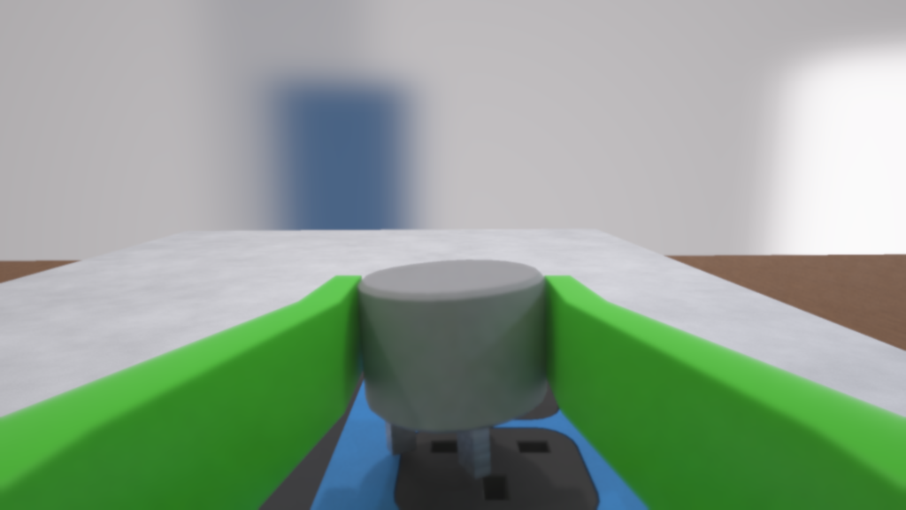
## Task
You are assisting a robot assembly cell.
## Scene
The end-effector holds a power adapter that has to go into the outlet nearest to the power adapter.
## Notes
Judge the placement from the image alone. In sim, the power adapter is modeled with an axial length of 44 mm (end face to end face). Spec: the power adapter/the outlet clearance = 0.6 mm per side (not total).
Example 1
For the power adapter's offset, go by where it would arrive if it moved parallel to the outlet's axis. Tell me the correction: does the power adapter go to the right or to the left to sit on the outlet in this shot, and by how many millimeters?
To the right, 7.9 millimeters
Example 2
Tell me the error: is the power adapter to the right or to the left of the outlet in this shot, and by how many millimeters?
To the left, 7.9 millimeters
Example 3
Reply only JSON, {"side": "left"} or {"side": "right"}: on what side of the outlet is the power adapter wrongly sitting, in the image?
{"side": "left"}
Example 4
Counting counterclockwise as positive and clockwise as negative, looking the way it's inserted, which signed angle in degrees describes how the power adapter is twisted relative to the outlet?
26°
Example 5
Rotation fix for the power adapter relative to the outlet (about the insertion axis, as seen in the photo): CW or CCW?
CW
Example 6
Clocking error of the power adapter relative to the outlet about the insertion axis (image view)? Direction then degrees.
CCW 26 deg
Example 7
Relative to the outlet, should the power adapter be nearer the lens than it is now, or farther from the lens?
Nearer
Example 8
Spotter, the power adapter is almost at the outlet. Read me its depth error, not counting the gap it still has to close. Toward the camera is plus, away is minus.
-1.5 mm
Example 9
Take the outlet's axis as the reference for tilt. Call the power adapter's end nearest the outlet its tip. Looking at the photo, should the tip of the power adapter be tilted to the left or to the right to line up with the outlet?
To the left.
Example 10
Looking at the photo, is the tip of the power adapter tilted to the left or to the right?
To the right.
